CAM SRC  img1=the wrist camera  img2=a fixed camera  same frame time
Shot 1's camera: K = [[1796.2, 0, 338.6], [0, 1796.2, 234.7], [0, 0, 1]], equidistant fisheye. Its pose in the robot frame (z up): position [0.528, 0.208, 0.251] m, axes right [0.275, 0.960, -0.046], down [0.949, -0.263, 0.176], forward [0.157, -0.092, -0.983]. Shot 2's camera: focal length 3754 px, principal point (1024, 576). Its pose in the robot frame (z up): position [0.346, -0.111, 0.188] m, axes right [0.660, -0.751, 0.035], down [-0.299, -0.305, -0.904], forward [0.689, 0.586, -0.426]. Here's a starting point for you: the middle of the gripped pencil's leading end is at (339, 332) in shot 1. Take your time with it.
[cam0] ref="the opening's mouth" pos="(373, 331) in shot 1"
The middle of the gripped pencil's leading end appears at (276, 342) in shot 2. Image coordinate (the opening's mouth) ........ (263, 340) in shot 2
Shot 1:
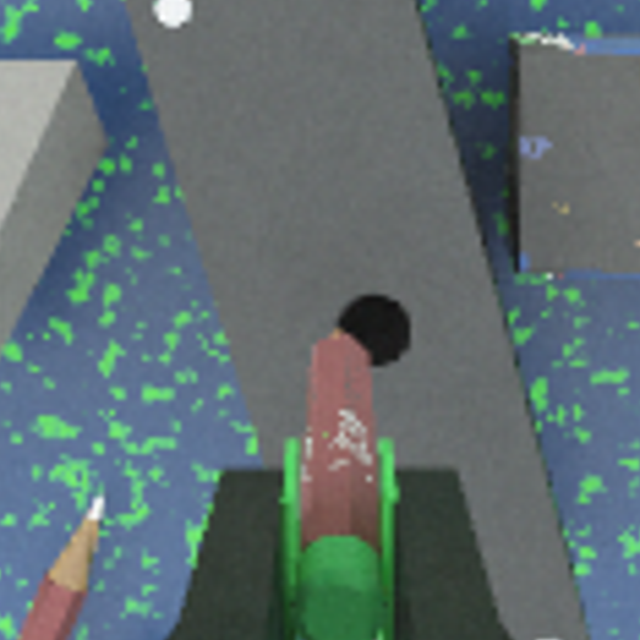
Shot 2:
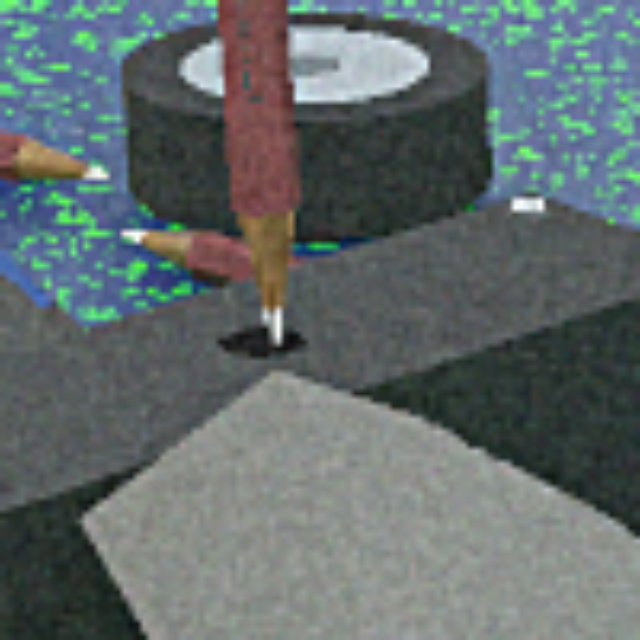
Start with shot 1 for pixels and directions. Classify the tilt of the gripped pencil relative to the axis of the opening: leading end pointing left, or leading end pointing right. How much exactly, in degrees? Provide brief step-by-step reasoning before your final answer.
Leading end at (339, 332)
50 mm back along its center line: (339, 454)
If it were straight, that would be at (314, 453)
The difference has a component of 24.4 px right
At about 10.68 px/mm, that's 24.4 / 10.68 = 2.3 mm
Its rear end leans asin(2.3 / 50) = 3° that way, so its leading end points left
Answer: left, 3 degrees
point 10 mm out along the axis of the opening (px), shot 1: (371, 351)
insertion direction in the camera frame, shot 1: [0.05, -0.18, 0.98]
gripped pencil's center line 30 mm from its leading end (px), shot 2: (256, 62)
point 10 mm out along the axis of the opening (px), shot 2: (258, 251)
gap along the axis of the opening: 1.3 mm
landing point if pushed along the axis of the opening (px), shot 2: (276, 353)
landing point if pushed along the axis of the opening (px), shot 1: (339, 329)
